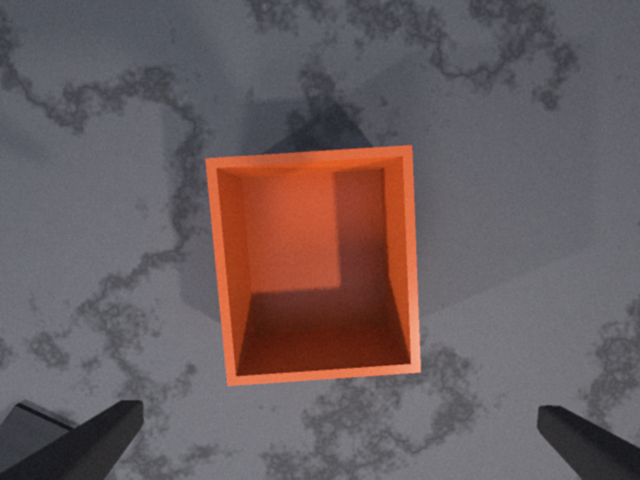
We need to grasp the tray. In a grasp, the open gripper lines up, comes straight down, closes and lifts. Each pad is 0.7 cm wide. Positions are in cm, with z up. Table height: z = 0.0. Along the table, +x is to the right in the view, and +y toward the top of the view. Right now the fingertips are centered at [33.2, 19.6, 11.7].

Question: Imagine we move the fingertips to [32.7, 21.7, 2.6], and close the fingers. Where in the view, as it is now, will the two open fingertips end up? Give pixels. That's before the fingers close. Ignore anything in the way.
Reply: [226, 259] and [409, 262]

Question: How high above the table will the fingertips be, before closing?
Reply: 2.6 cm

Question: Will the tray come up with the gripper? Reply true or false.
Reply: true
